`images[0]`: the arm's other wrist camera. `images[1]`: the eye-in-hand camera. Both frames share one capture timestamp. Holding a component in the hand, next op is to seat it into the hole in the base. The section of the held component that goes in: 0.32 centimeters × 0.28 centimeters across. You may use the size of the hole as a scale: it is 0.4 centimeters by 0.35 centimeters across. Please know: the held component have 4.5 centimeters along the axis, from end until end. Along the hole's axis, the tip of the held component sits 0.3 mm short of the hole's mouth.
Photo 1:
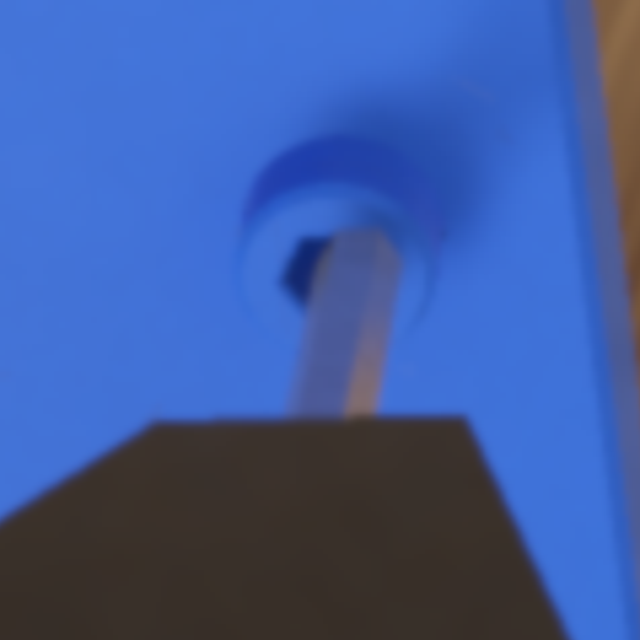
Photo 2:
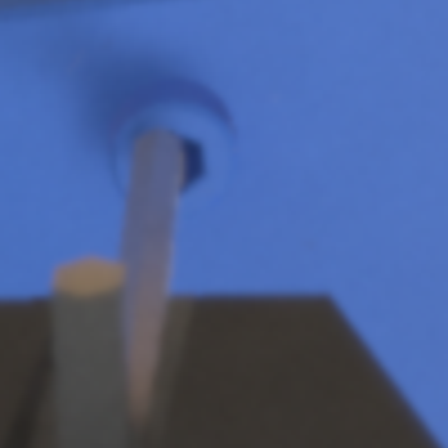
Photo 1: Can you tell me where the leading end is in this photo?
(361, 261)
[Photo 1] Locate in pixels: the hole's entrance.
(334, 278)
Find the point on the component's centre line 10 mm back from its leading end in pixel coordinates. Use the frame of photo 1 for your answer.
(334, 393)
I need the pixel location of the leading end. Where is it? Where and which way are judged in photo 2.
(159, 150)
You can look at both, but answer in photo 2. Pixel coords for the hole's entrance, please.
(174, 163)
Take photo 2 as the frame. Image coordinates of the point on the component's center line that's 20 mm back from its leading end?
(138, 320)
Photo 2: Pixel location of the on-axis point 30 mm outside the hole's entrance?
(196, 438)
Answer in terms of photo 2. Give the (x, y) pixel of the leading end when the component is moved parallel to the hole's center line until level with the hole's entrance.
(158, 148)
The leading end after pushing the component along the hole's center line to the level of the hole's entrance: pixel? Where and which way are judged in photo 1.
(361, 257)
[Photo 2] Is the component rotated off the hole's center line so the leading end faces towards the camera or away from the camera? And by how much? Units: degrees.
0°
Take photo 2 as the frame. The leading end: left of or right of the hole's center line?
left
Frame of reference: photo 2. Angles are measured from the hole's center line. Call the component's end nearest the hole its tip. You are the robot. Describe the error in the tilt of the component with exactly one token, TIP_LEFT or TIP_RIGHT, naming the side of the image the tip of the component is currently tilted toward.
TIP_RIGHT
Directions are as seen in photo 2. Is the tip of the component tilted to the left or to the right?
The tip is tilted to the right.
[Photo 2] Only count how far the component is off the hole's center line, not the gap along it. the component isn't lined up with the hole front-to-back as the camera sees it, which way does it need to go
back, away from the camera
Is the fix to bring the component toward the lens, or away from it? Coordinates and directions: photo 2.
Away from the lens, 1 mm.
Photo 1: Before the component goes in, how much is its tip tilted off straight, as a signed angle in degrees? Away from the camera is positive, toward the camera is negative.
+5°
